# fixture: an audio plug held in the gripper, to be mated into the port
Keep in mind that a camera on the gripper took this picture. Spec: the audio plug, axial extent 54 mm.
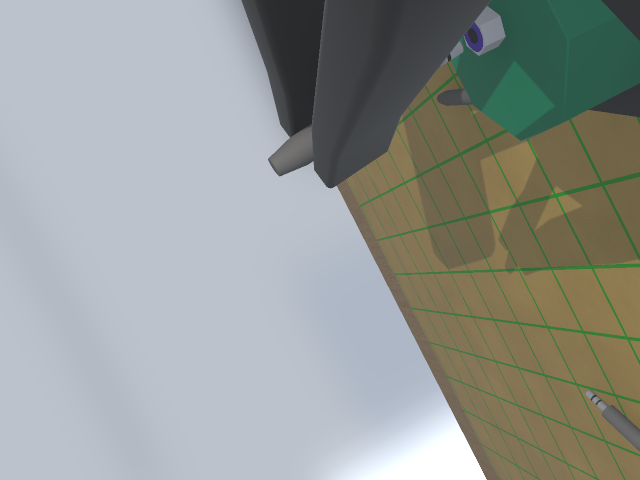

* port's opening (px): [473, 35]
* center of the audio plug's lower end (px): [460, 45]
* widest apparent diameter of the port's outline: 17 px
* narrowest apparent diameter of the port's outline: 8 px
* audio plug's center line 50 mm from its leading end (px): [289, 157]
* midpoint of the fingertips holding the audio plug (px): [333, 135]
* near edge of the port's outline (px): [476, 34]
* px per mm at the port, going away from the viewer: 2.1
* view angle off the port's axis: 61 deg
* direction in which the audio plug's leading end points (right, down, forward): [0.82, -0.56, 0.13]
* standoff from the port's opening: 3.2 mm
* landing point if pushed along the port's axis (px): [471, 39]
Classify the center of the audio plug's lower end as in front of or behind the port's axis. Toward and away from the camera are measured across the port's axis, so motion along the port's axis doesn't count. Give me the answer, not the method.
behind
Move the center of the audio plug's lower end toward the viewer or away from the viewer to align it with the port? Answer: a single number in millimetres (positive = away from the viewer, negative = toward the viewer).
-1.4
